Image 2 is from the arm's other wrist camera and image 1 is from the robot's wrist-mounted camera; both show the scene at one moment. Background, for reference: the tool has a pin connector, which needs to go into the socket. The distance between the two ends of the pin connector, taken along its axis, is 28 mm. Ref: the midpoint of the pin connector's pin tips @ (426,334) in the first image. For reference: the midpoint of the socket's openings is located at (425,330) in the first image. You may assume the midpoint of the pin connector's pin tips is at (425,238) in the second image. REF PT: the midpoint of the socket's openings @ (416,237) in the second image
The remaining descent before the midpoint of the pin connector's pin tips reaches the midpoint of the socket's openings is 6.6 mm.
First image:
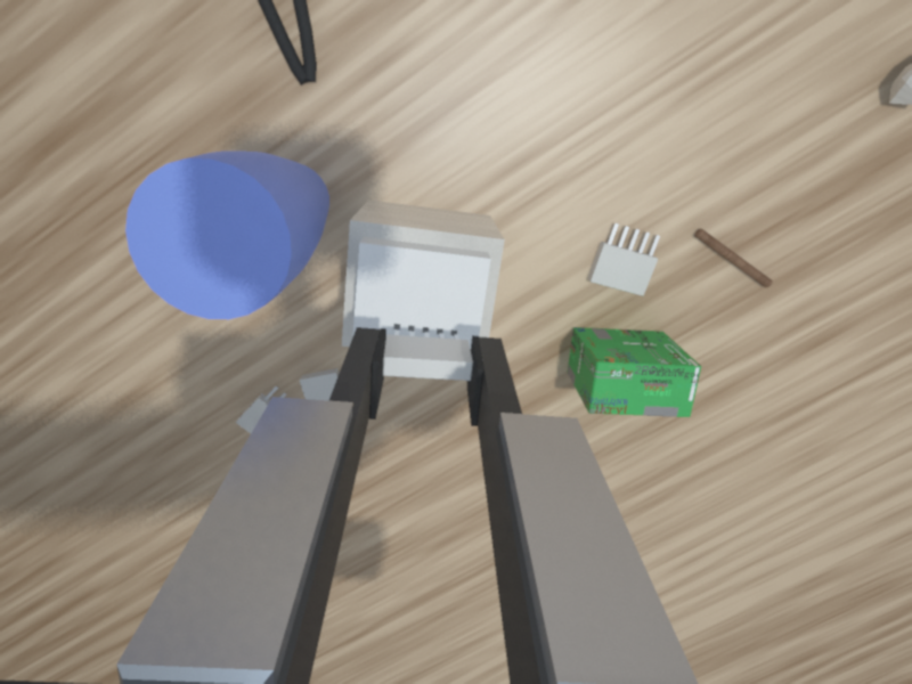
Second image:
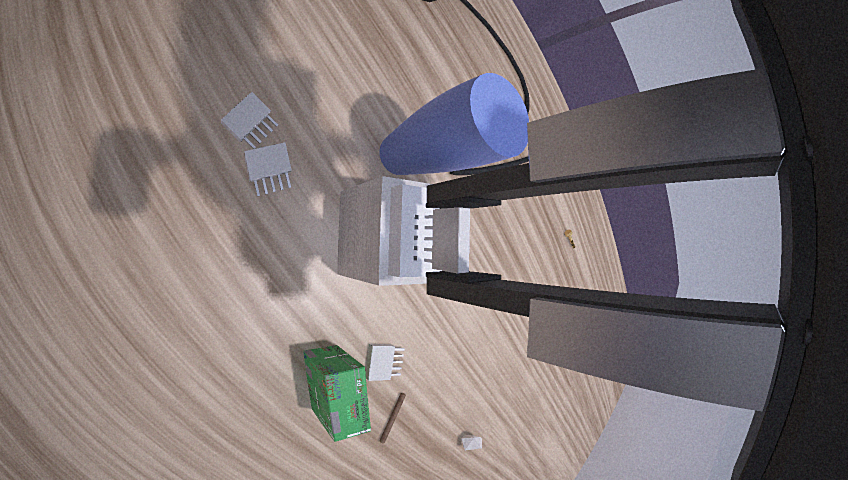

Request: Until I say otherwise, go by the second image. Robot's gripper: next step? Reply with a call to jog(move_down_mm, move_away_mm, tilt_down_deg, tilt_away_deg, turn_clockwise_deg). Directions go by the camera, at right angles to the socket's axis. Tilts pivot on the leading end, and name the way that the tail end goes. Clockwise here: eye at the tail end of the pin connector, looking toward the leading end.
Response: jog(-0.5, -0.8, -2, 2, 2)
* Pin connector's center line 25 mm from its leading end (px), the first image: (427,365)
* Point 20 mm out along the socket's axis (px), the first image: (424,350)
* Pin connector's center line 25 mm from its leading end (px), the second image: (459,240)
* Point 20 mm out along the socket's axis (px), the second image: (441,237)
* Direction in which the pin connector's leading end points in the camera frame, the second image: [-0.55, -0.03, 0.83]
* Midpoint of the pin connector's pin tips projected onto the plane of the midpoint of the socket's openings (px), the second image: (417,238)
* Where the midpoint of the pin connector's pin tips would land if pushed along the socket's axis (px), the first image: (427,328)
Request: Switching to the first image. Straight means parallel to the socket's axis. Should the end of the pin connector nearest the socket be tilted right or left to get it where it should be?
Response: right
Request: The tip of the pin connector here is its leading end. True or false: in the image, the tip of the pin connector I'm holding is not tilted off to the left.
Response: False
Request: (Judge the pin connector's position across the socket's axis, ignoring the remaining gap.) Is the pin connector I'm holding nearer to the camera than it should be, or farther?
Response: It's nearer than it should be.
